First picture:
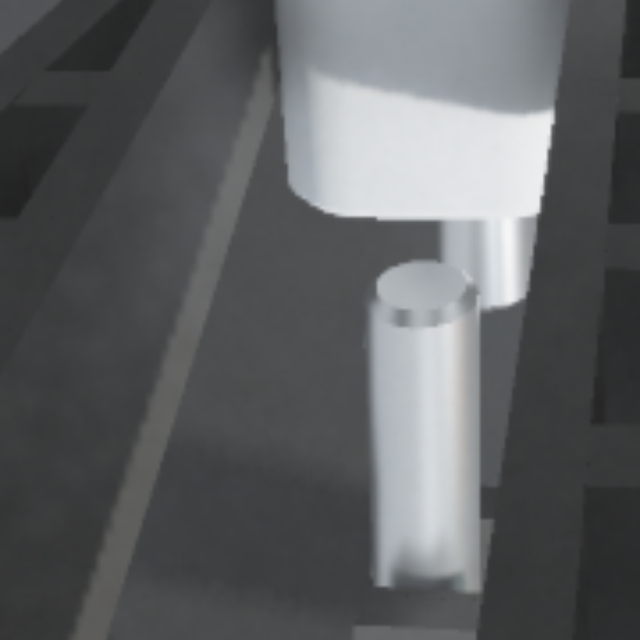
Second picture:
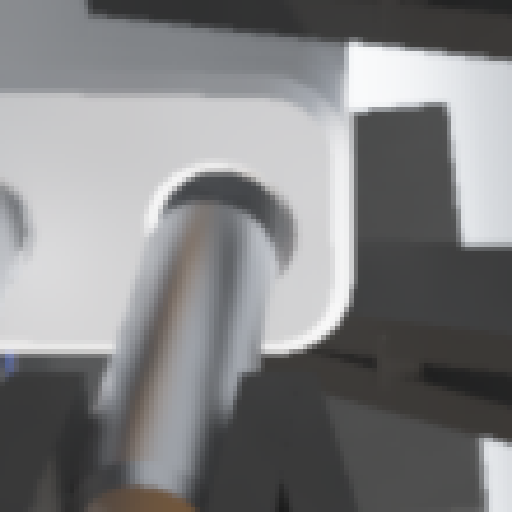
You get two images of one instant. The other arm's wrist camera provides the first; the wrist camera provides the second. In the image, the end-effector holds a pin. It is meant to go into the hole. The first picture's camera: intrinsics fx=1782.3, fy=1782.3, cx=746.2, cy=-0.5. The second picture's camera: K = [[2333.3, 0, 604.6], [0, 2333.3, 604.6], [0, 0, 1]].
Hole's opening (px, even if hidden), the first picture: x=453, y=167
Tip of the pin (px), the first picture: x=421, y=285
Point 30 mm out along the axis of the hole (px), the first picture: x=466, y=500
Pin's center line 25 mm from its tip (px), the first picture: x=425, y=542
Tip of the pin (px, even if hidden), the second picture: x=211, y=257
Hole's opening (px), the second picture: x=221, y=233
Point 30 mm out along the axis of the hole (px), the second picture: x=200, y=440
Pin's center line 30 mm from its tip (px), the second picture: x=160, y=470
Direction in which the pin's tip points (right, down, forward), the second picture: [-0.05, -0.52, 0.85]
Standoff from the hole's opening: 10.2 mm
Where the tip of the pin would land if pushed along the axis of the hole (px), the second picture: x=217, y=196
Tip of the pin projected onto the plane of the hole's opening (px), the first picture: x=416, y=166

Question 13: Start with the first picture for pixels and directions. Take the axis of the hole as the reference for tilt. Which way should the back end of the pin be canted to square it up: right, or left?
It should be canted right.

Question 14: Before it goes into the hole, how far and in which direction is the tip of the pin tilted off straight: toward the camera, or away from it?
2.9° toward the camera

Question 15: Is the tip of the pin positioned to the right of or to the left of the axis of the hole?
Left

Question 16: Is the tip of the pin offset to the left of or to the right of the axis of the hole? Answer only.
Left
